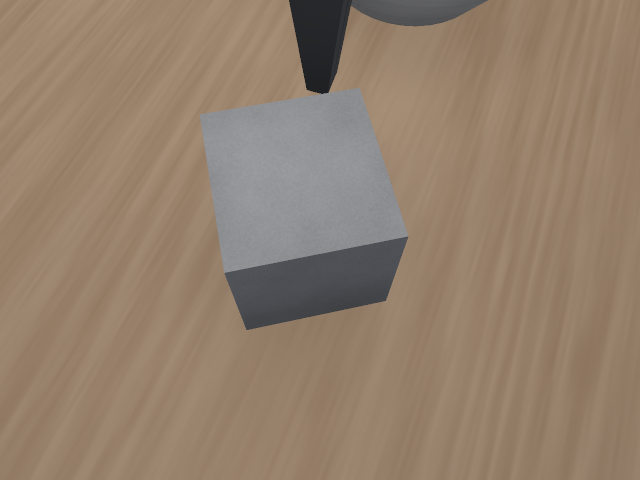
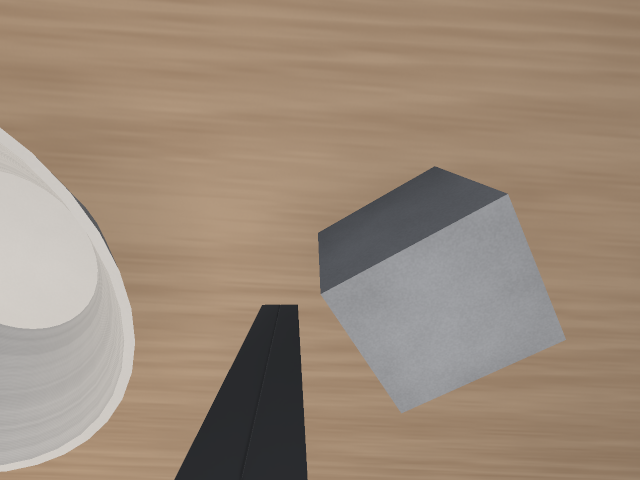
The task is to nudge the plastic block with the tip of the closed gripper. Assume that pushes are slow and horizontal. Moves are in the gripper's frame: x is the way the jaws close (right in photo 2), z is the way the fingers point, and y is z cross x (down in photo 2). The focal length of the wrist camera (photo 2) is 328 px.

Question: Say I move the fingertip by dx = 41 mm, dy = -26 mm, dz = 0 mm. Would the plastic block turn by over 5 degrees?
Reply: Yes.

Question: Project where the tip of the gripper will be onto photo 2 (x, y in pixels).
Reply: [401, 241]

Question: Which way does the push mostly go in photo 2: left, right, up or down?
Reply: right

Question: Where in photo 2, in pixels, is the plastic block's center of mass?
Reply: [419, 276]
